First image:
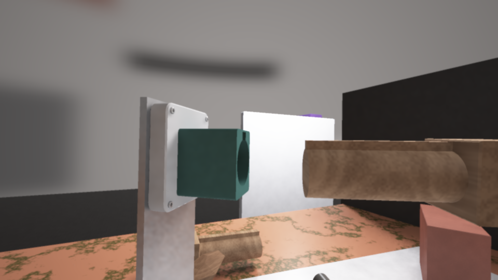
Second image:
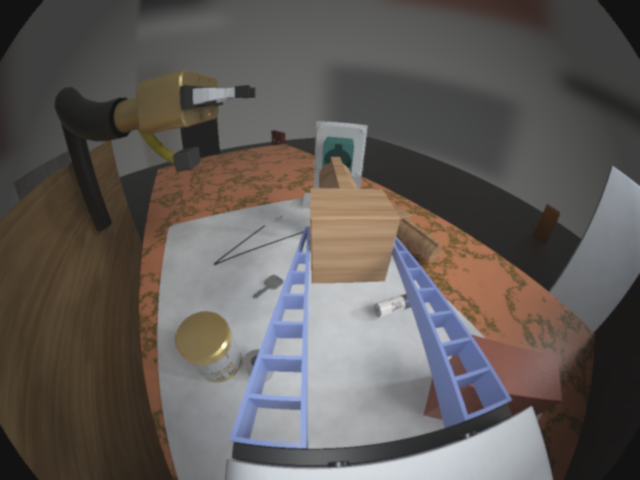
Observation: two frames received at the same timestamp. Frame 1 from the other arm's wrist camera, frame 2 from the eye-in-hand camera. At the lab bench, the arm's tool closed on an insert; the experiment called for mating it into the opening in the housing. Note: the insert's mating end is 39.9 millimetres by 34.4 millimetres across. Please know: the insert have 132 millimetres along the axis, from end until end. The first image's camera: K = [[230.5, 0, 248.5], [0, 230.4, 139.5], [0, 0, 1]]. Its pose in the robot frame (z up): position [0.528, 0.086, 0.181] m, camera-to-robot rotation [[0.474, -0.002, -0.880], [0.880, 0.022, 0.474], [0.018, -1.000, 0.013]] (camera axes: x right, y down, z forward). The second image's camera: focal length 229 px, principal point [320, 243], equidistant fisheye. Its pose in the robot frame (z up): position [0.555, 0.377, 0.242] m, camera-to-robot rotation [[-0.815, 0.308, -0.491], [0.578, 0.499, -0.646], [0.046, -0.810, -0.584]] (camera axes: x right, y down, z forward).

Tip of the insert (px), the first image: [305, 172]
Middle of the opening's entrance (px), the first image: [243, 162]
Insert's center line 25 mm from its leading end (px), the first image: [342, 173]
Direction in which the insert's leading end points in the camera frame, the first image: [-1.00, -0.01, 0.10]
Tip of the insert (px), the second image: [334, 177]
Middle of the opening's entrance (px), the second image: [337, 161]
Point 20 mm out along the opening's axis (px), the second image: [336, 166]
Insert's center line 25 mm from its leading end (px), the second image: [336, 185]
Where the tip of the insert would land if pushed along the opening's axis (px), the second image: [336, 165]
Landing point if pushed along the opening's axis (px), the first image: [243, 169]

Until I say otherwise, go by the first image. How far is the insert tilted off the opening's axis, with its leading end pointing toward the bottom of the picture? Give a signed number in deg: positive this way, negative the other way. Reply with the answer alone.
1

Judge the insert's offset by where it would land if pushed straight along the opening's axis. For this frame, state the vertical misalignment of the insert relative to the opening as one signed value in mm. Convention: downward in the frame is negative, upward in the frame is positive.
-5.2 mm

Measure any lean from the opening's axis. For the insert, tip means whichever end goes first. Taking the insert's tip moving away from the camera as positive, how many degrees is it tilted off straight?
-8°

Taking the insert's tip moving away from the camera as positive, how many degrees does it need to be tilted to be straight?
8°
